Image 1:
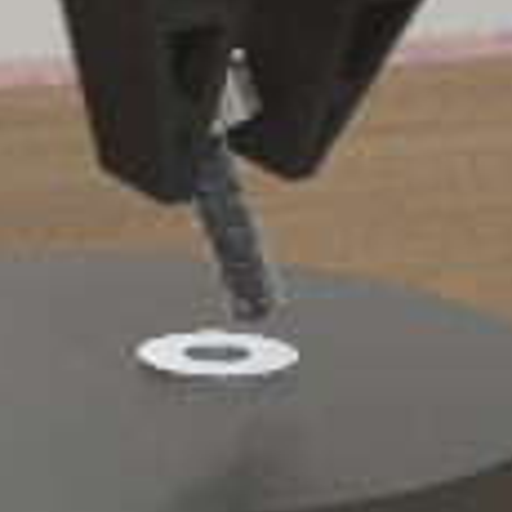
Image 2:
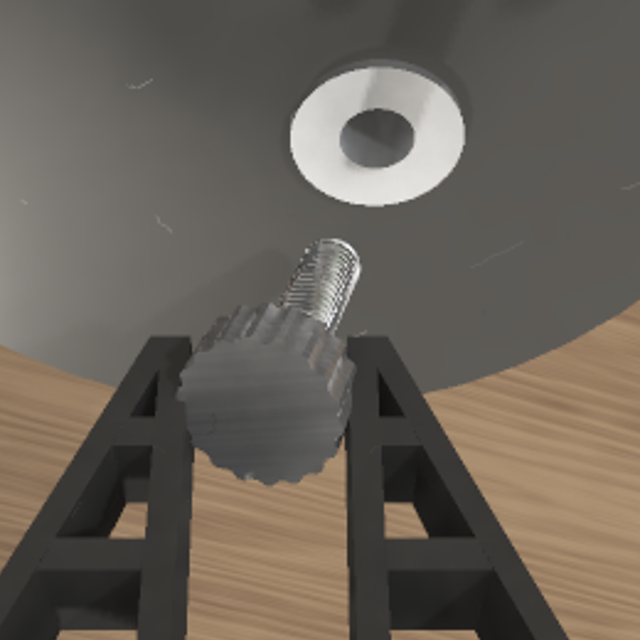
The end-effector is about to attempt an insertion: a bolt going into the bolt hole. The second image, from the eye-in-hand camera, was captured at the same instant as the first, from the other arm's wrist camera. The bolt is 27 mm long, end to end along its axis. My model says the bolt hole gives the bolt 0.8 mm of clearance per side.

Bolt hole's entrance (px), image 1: (217, 353)
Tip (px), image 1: (259, 315)
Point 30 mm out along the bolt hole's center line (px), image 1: (227, 78)
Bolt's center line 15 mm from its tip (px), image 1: (212, 182)
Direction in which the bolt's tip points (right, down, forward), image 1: [0.37, 0.89, 0.28]
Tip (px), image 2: (332, 263)
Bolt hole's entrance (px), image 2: (377, 139)
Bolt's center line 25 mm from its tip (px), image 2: (263, 402)
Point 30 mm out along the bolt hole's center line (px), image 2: (394, 363)
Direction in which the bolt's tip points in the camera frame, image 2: [0.26, -0.39, 0.89]
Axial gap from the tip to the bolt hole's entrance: 7 mm
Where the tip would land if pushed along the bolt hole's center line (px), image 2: (331, 217)
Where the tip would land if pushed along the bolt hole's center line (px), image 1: (256, 380)

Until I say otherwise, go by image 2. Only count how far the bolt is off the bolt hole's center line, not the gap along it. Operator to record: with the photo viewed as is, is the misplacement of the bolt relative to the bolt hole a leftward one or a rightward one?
Leftward

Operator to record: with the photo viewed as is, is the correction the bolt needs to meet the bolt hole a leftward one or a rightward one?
Rightward

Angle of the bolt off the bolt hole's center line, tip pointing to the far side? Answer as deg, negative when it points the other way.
15.4

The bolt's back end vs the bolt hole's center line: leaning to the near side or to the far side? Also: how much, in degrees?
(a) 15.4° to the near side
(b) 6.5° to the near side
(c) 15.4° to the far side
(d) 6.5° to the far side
a

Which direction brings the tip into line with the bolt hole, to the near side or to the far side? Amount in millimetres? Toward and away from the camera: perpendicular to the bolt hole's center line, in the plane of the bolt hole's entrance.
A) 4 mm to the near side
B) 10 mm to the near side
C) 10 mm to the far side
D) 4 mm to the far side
B

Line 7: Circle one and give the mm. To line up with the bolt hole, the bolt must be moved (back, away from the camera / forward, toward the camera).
Forward, toward the camera, 10 mm

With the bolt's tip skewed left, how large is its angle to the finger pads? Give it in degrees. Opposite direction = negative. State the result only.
-14.8

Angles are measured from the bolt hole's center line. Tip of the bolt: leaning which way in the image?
Right

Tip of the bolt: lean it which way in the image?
Left
